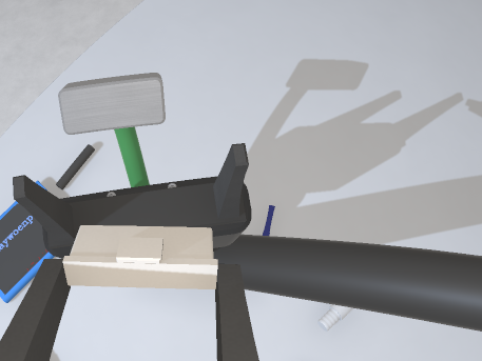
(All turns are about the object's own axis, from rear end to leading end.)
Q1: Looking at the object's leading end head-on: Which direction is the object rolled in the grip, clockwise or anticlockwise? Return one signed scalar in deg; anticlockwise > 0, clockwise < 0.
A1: 0
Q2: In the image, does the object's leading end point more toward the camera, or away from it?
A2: away
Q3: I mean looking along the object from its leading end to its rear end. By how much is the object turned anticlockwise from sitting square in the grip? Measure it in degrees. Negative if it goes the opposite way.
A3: 0
